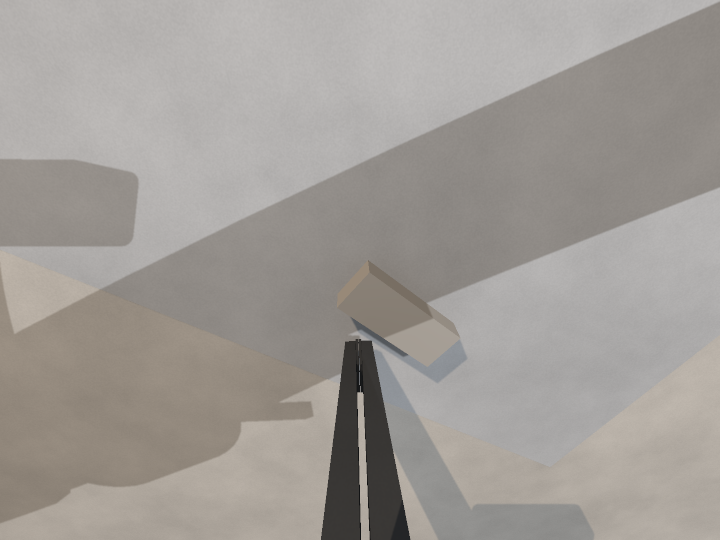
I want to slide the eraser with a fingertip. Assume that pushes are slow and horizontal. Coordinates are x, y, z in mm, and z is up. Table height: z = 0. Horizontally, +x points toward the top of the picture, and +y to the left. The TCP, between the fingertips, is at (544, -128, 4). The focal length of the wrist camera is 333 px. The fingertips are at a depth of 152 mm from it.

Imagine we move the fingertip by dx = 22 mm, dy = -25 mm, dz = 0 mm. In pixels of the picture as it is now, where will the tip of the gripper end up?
(416, 312)

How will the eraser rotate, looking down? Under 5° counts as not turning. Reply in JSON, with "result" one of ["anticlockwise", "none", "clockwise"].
{"result": "anticlockwise"}

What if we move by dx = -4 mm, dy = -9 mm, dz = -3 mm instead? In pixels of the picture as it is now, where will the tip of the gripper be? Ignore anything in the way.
(377, 355)

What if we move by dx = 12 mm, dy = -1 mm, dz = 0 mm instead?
(361, 330)

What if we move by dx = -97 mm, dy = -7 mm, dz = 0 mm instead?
(371, 481)

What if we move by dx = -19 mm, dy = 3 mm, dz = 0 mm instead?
(351, 384)
